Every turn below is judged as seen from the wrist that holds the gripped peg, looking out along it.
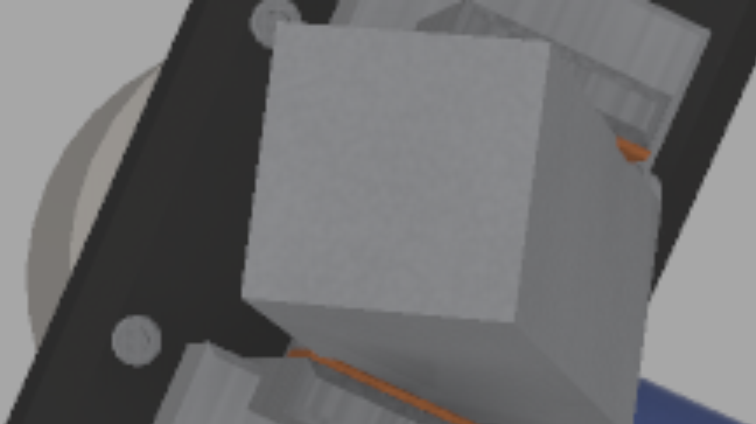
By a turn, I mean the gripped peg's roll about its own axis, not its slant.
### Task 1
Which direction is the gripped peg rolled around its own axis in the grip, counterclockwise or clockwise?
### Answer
Clockwise
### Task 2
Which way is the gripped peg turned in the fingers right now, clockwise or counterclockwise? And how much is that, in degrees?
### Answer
Clockwise, 17°
